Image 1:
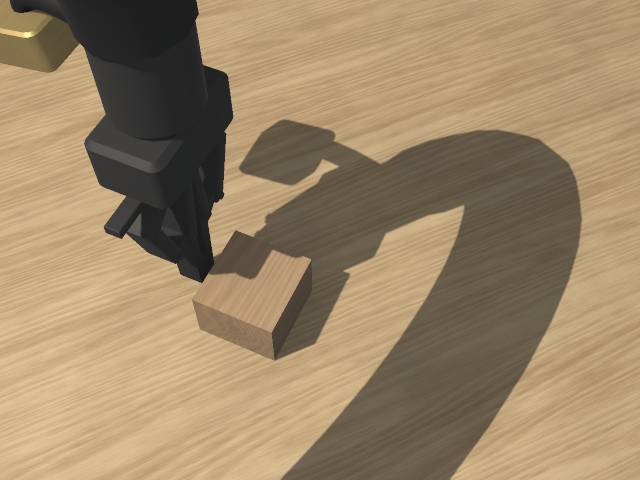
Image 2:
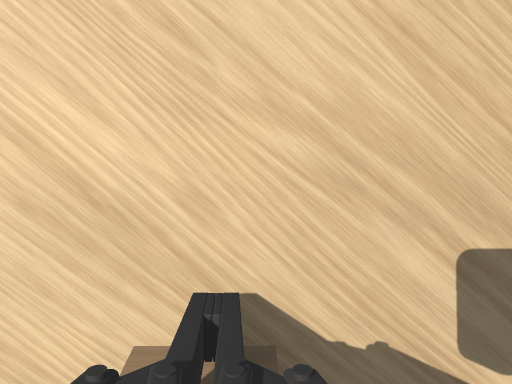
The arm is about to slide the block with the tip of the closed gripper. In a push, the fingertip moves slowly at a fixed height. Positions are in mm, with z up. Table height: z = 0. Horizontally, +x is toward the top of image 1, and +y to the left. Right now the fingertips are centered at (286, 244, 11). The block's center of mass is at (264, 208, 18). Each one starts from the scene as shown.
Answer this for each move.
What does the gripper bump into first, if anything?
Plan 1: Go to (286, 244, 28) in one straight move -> Nothing
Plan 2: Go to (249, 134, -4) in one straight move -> The block
